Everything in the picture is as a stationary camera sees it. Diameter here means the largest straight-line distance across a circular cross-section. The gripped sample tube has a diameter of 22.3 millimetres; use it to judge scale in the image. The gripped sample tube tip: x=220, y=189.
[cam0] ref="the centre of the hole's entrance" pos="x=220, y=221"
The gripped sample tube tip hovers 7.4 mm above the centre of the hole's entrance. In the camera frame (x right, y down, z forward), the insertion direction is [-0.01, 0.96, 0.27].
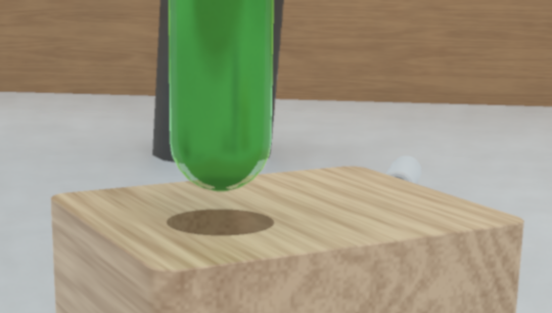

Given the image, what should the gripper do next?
It's lined up and straight, so guide it straight in.
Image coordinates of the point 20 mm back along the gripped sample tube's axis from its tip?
x=220, y=100
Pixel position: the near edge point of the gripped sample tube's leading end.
x=220, y=191
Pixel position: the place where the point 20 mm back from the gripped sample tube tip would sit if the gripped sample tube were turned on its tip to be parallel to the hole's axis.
x=220, y=100
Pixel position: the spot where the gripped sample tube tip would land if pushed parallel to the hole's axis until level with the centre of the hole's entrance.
x=220, y=221
